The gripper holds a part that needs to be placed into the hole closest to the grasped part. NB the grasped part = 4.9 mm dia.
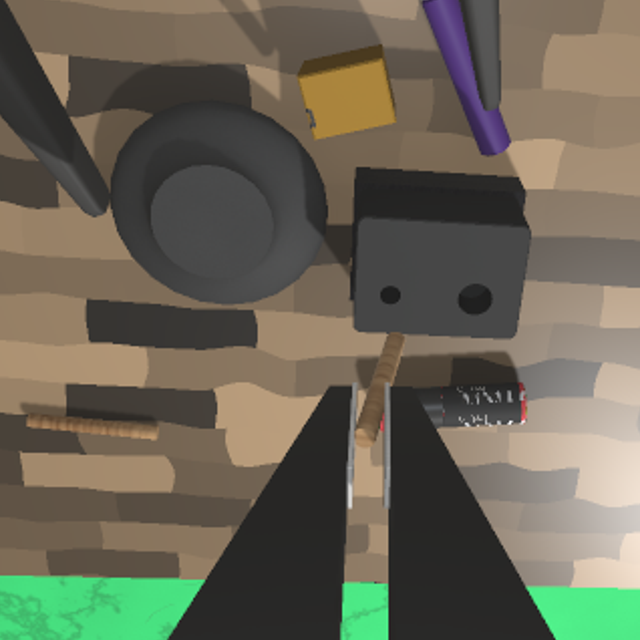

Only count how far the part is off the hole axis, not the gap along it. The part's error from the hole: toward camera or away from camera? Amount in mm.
Away from camera, 2.0 mm.
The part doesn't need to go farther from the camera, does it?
No, it doesn't.
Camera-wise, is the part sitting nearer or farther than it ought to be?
farther
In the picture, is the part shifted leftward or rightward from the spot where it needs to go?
It's shifted rightward.
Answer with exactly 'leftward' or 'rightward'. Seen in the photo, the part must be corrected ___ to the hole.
leftward
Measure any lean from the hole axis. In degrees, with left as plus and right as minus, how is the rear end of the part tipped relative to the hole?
+9.4°
